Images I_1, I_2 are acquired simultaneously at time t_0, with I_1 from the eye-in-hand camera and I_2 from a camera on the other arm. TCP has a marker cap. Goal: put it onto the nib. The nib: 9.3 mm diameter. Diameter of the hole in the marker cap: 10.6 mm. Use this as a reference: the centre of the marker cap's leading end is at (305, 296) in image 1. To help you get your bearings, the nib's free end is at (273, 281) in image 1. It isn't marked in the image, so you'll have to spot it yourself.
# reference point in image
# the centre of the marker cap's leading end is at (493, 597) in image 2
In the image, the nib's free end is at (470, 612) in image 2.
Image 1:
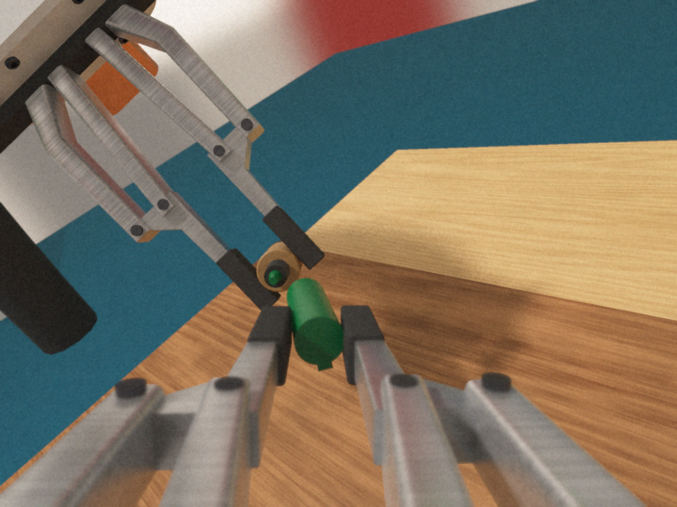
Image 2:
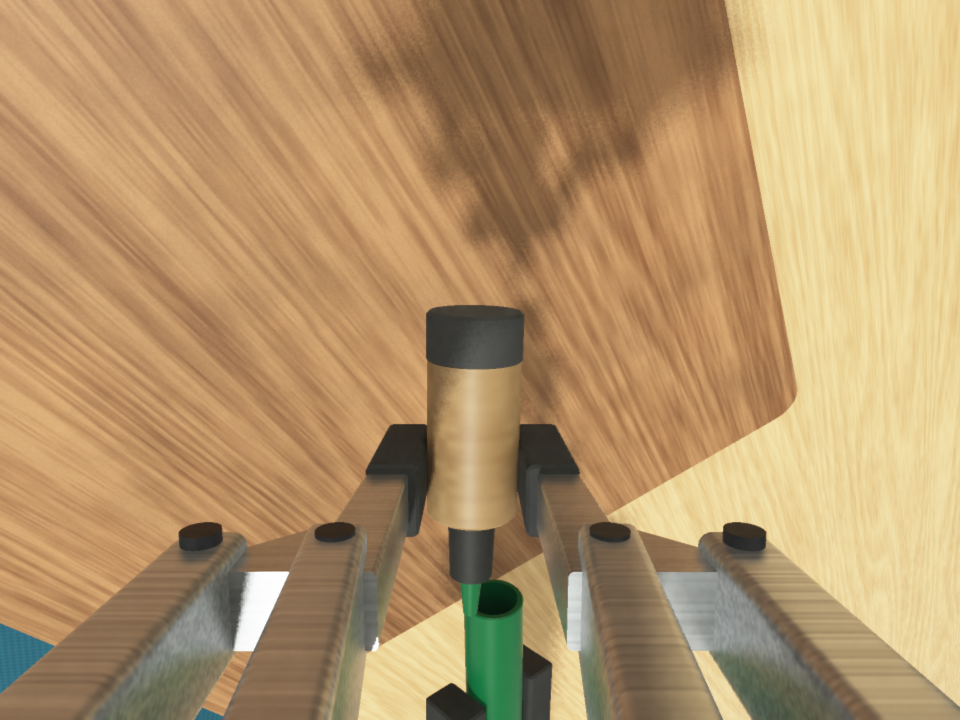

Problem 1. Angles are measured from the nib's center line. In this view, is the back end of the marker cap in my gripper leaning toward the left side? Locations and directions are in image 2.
No
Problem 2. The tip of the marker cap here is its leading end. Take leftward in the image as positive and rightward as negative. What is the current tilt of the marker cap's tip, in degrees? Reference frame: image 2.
2°
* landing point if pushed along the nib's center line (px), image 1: (305, 293)
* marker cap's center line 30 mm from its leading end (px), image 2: (494, 702)
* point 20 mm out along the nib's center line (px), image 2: (468, 698)
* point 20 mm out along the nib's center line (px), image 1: (266, 293)
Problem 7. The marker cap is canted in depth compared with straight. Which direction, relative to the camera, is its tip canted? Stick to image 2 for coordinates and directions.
Toward the camera
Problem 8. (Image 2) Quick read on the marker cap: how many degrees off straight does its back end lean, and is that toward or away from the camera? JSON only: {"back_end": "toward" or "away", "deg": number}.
{"back_end": "away", "deg": 7}
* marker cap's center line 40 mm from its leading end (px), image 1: (319, 340)
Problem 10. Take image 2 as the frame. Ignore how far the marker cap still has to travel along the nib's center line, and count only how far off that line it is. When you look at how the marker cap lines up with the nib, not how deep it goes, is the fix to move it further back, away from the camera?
No
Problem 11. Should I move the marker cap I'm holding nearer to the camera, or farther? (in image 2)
I should move it nearer.
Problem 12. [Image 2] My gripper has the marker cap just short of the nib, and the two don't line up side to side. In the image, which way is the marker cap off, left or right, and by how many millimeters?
Right, 5 mm
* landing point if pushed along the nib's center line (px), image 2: (493, 582)
